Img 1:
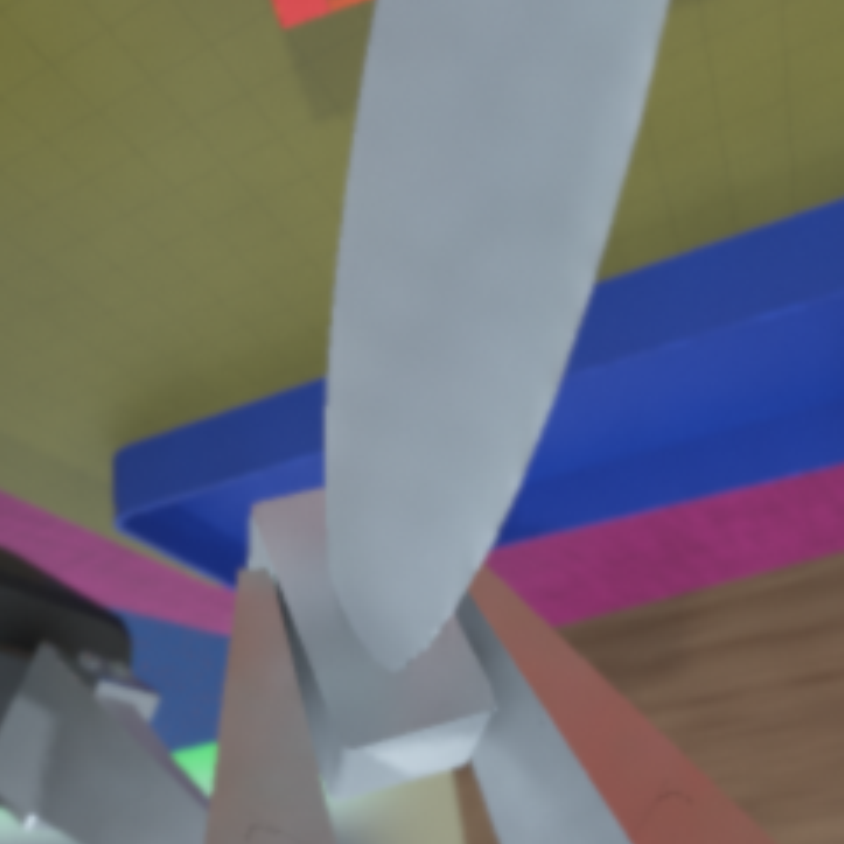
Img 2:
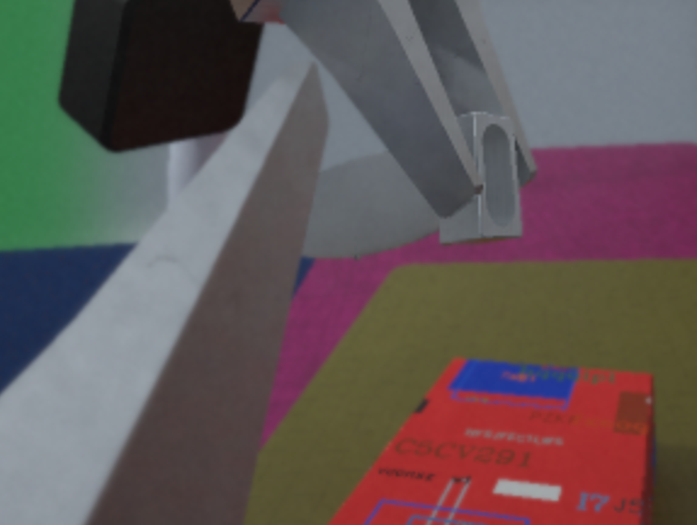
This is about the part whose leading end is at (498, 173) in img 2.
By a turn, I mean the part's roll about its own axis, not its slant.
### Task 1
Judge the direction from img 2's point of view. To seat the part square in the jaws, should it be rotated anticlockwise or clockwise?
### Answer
anticlockwise
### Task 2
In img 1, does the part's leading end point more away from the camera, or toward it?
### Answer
away
